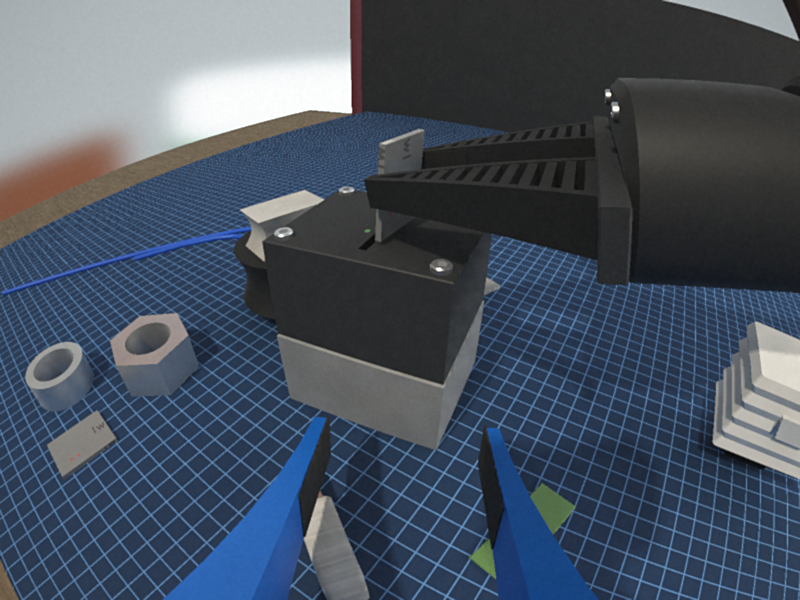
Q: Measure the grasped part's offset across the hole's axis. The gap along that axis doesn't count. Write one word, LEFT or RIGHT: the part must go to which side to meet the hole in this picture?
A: LEFT

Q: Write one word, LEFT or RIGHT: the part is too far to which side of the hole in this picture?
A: RIGHT

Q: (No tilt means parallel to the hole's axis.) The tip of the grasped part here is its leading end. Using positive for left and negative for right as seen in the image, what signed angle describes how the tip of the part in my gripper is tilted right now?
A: 3°

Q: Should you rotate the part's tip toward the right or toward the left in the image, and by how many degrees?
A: Toward the right, 3°

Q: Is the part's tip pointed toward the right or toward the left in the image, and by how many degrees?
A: Toward the left, 3°

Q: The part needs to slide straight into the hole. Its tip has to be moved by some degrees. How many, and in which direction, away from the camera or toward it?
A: 2 degrees, toward the camera.

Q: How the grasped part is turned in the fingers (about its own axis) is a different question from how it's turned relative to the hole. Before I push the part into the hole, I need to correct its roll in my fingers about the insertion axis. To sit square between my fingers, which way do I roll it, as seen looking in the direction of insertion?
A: Counterclockwise

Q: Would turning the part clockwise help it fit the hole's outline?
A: No.

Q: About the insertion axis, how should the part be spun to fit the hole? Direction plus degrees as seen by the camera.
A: CCW 8°
